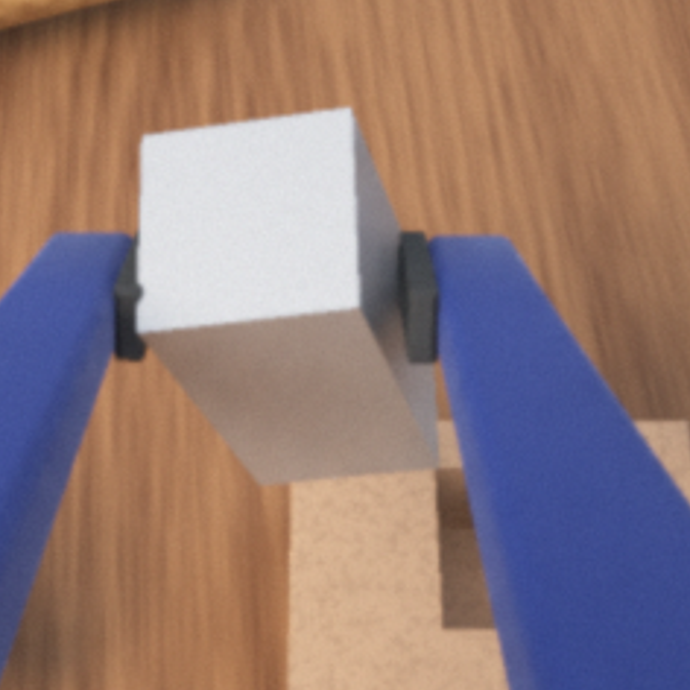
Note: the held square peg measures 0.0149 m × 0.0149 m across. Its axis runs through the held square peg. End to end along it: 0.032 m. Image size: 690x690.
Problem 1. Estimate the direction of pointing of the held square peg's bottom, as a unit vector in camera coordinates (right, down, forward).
[0.23, 0.45, 0.86]
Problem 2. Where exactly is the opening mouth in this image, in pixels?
[530, 546]
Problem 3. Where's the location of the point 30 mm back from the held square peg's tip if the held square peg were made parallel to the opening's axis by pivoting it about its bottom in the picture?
[351, 140]
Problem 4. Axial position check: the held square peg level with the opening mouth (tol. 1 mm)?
No
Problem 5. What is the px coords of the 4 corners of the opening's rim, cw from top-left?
[434, 467], [613, 468], [634, 631], [441, 630]
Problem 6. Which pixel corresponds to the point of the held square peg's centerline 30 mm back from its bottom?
[254, 233]
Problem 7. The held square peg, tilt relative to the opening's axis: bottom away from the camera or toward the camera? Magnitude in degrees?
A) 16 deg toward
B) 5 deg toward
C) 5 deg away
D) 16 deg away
D
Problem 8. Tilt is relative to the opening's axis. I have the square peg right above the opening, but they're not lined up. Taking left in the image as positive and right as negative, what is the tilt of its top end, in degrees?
11°
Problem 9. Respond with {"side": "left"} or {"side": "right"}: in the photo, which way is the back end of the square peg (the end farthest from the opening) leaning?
{"side": "left"}
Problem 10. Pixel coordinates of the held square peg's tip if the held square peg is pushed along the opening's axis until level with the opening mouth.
[343, 528]
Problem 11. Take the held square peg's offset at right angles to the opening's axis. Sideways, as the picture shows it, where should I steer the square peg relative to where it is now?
Further right
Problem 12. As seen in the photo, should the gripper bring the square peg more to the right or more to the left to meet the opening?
It should bring it more to the right.
